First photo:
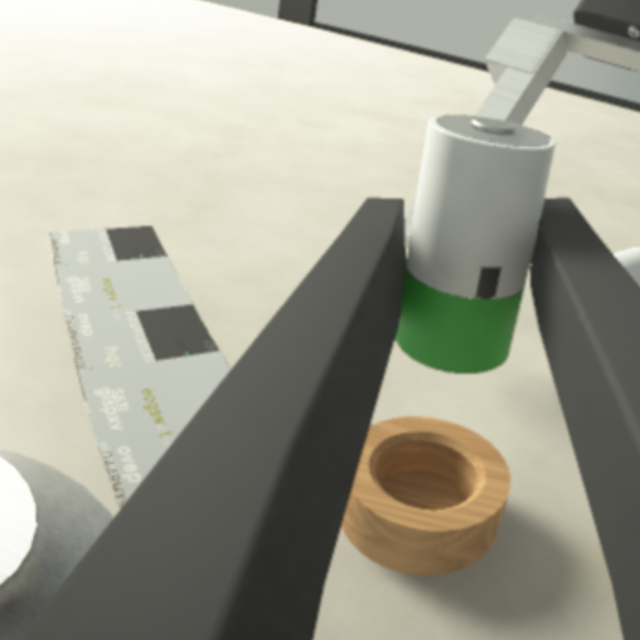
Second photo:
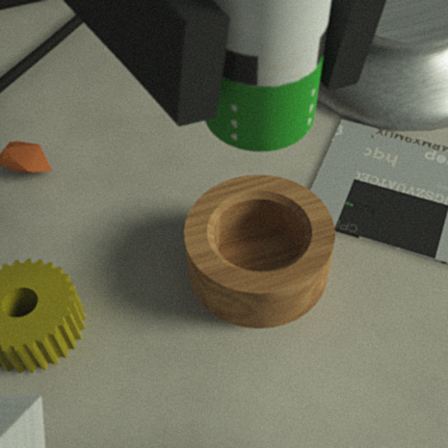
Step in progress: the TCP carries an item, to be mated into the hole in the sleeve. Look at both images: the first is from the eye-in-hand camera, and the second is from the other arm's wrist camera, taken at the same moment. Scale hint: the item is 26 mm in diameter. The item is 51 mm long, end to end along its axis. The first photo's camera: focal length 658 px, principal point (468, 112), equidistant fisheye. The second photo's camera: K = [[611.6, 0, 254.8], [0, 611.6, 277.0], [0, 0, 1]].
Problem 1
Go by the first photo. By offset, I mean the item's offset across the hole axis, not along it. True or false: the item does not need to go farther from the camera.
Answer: False
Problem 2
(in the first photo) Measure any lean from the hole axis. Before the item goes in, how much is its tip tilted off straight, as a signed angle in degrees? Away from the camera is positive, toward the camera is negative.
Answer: -2°
